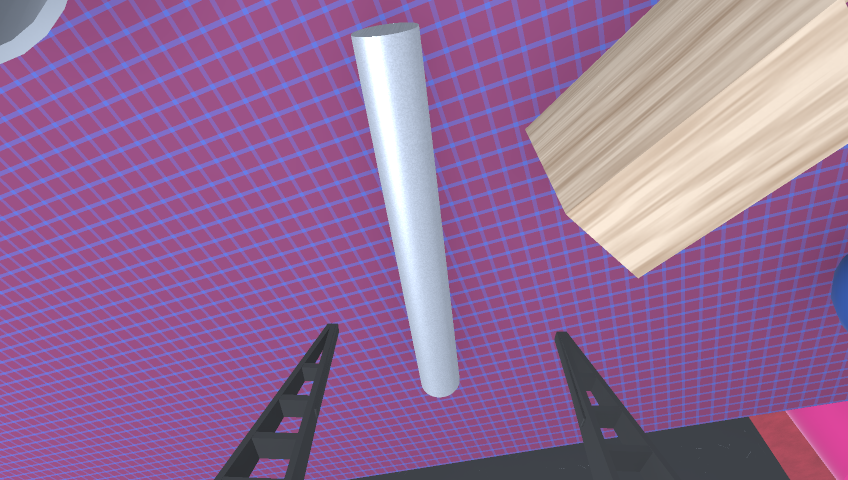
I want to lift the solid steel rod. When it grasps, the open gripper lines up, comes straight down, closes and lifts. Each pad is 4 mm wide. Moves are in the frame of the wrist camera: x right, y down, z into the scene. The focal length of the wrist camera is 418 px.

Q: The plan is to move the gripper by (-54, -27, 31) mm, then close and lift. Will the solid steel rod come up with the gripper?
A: No

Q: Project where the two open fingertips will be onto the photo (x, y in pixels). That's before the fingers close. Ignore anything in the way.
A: (233, 252) and (414, 258)

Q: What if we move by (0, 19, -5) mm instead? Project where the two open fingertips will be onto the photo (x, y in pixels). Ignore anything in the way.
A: (336, 382) and (559, 389)

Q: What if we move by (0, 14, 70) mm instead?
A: (364, 326) and (514, 332)

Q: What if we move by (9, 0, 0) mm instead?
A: (363, 327) and (580, 335)
